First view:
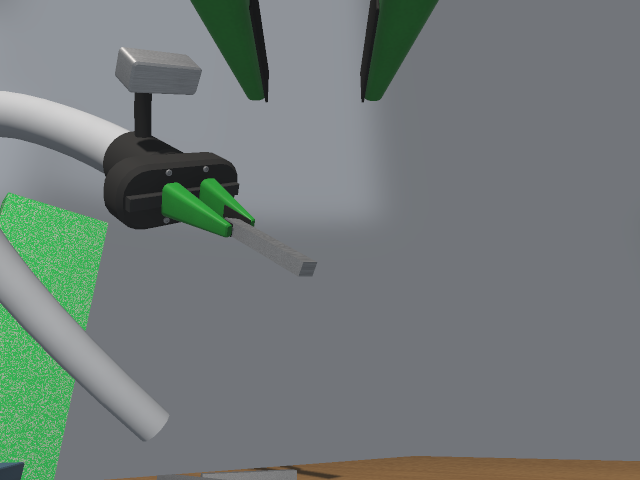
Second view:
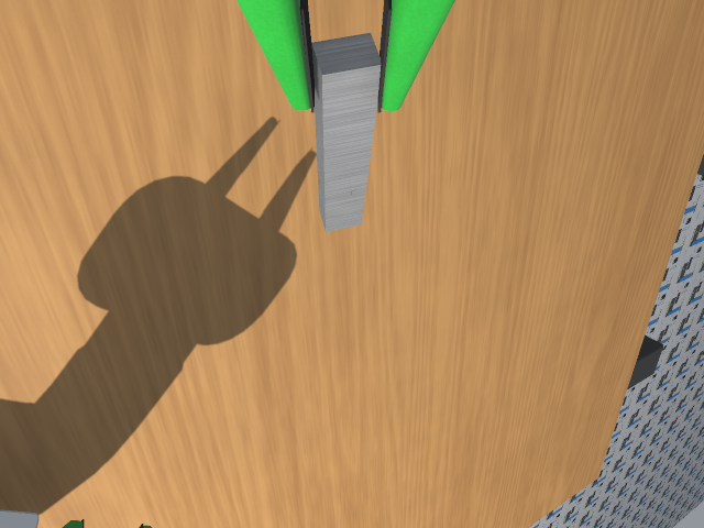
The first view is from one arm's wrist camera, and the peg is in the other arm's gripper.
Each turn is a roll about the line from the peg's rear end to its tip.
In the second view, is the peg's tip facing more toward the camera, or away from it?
away
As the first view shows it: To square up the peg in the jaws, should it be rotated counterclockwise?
yes
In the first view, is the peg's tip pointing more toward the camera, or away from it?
toward
